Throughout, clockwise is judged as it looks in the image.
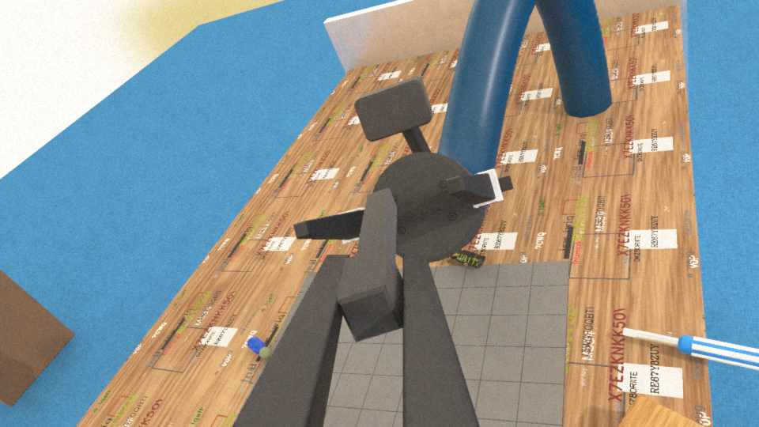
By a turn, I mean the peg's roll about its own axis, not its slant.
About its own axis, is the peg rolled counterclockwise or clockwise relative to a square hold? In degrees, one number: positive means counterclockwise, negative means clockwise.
20
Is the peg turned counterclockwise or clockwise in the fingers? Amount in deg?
counterclockwise, 20 degrees
